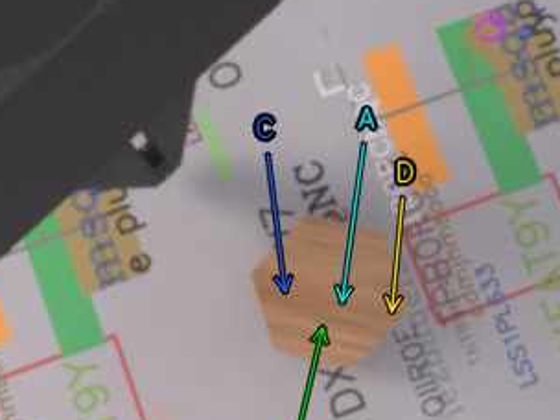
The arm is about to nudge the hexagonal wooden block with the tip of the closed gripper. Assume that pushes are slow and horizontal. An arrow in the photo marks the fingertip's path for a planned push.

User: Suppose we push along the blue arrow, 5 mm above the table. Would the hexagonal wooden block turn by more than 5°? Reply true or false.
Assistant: true
